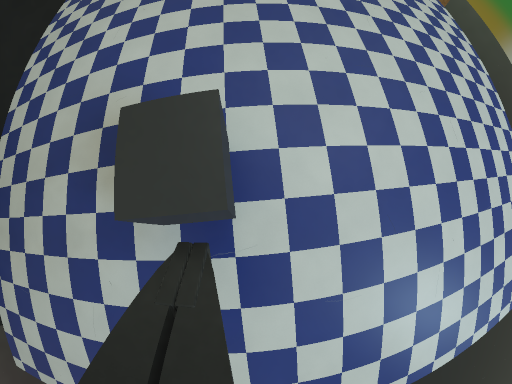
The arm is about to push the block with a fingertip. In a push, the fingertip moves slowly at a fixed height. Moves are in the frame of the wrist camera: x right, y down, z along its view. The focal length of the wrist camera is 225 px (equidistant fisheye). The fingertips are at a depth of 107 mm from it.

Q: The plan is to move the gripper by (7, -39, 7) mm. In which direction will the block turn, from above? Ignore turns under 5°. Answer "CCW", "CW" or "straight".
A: CCW
